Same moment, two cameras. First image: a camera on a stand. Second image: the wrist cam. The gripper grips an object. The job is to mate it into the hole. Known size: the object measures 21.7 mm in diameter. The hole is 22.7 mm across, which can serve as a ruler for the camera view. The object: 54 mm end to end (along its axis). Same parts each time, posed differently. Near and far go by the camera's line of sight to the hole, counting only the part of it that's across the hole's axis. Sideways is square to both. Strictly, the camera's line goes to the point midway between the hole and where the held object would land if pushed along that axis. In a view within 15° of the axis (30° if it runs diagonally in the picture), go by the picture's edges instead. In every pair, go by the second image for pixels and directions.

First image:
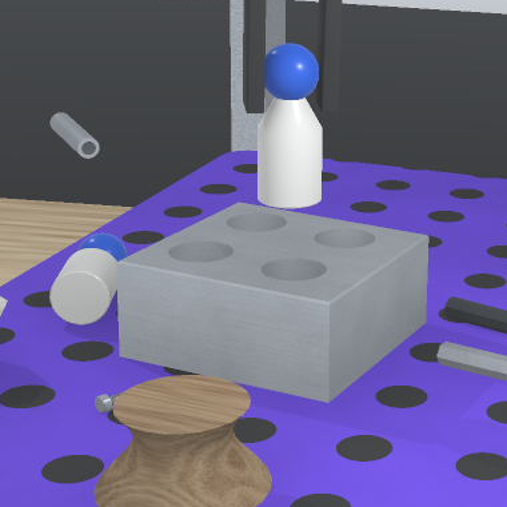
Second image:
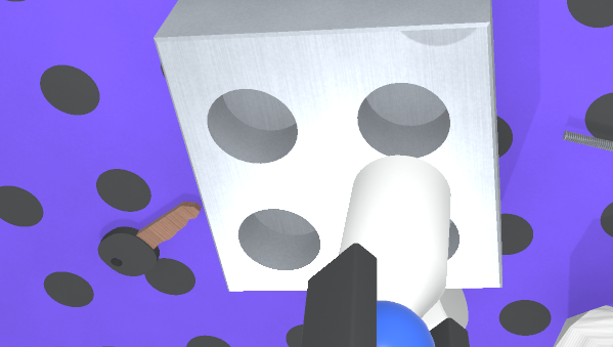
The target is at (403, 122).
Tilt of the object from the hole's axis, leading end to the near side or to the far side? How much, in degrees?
0.0°
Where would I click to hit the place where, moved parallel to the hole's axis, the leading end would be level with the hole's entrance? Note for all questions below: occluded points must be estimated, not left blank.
(410, 124)

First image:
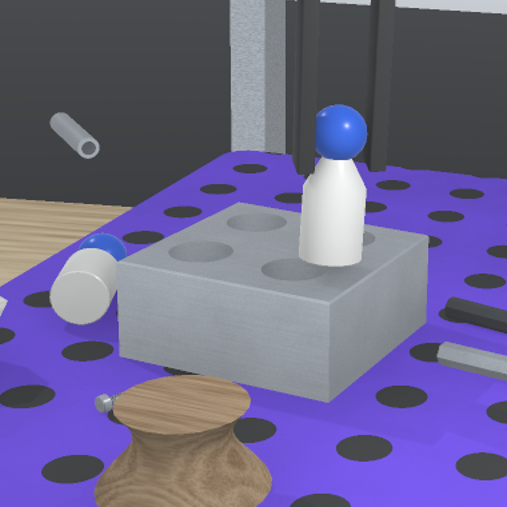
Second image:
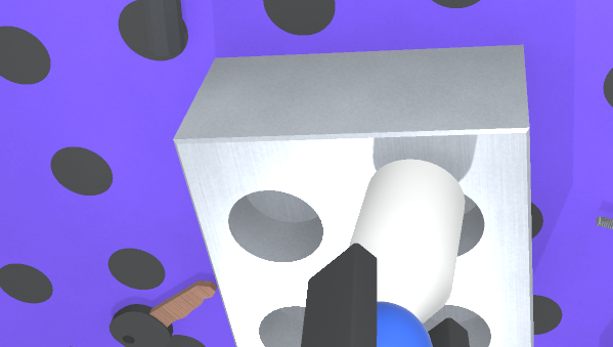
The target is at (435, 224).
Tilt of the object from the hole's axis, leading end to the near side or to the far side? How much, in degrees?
far side, 0.6°
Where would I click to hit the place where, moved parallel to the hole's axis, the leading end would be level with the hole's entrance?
(417, 182)

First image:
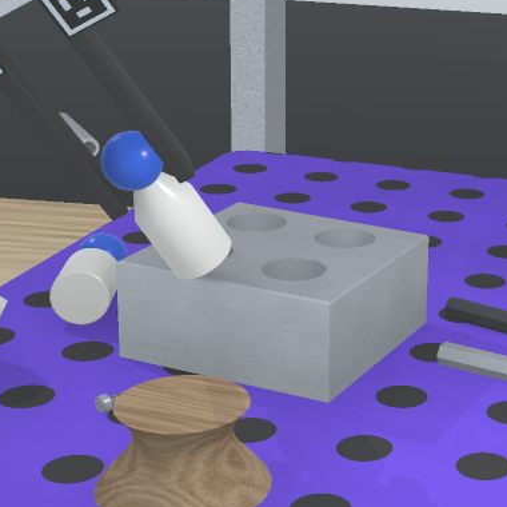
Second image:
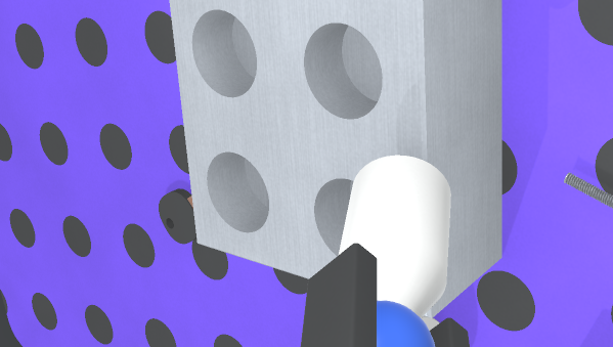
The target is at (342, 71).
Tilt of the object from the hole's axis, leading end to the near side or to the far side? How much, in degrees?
far side, 17.1°
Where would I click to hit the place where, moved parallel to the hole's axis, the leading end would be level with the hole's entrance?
(418, 183)

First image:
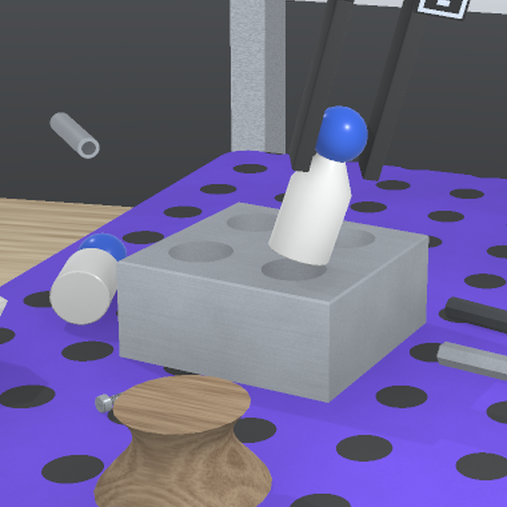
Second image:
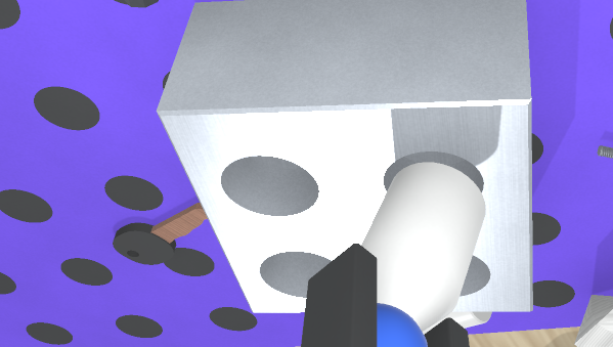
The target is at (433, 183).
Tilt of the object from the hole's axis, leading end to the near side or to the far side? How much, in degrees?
far side, 12.9°
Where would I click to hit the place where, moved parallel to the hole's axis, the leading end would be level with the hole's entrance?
(438, 177)

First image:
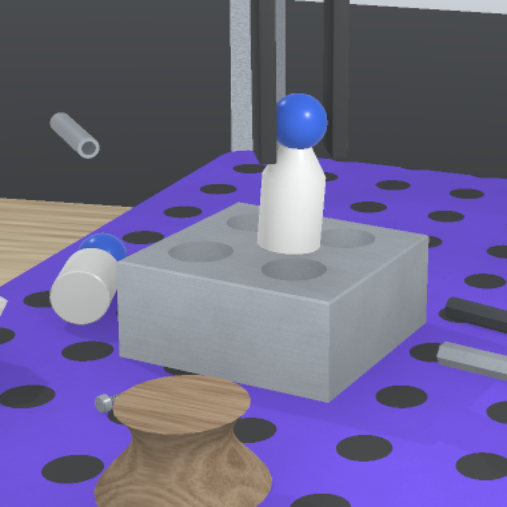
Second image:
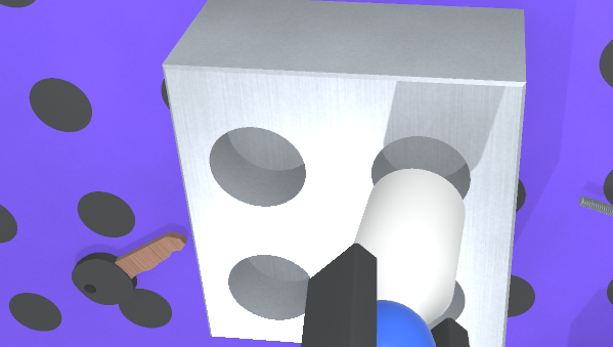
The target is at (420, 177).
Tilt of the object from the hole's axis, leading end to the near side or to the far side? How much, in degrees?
far side, 3.1°
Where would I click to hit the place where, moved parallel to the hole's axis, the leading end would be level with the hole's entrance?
(420, 185)
